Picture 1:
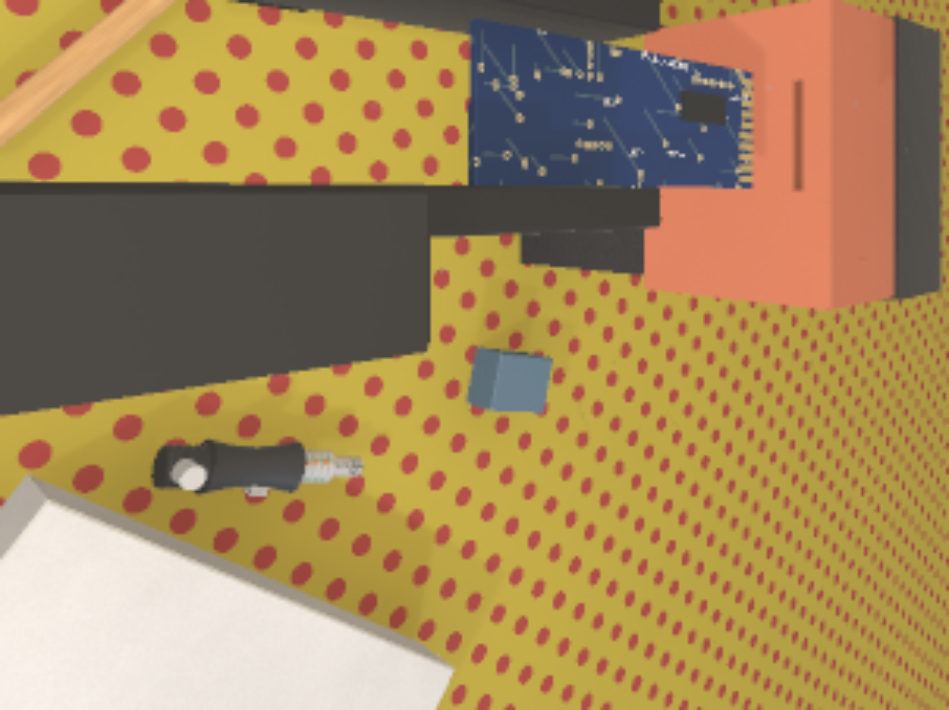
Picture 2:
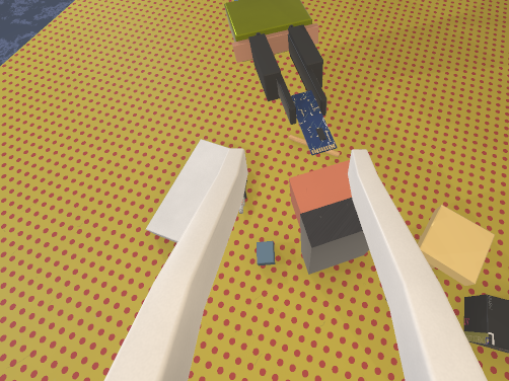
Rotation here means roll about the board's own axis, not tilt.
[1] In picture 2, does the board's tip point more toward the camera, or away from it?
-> Toward

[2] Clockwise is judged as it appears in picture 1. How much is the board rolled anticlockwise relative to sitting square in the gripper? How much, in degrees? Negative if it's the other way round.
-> 0.0
